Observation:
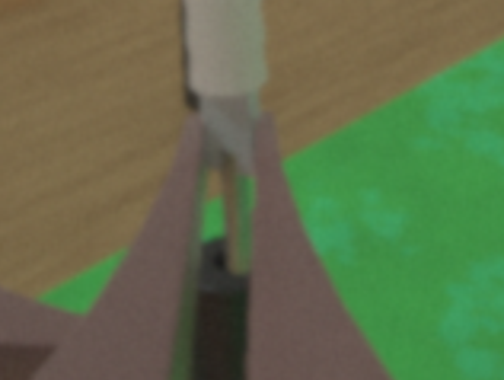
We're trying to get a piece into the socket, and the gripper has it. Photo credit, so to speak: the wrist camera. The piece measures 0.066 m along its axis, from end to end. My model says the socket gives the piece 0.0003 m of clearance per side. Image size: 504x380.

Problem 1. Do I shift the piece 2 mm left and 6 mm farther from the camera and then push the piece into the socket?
Yes. It's already straight, so go ahead.
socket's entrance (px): (227, 260)
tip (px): (240, 265)
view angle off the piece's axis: 56 degrees
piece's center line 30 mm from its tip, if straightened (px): (226, 57)
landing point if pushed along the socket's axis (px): (241, 285)
